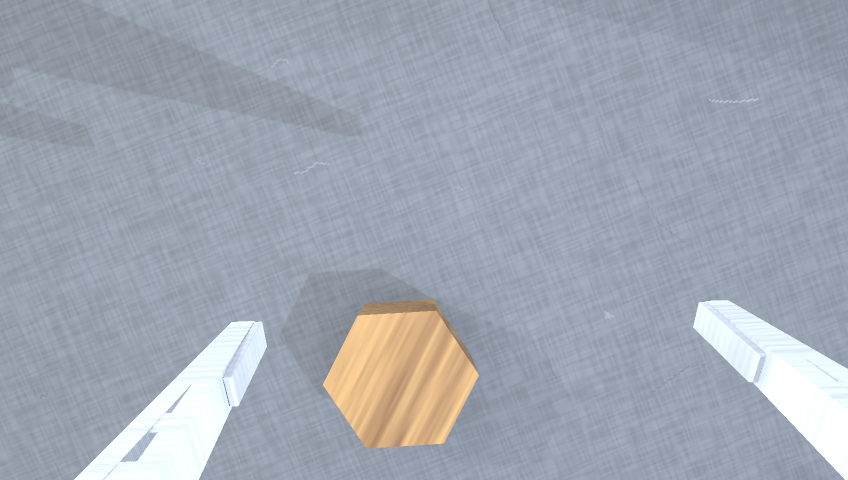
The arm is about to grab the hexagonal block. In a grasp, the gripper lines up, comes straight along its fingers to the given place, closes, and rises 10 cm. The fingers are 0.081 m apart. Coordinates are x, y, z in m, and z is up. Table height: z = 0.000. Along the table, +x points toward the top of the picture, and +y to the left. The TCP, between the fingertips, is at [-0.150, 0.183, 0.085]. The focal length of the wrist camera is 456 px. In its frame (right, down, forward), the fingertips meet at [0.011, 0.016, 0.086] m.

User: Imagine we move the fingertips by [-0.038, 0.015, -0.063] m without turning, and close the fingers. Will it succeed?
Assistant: No.
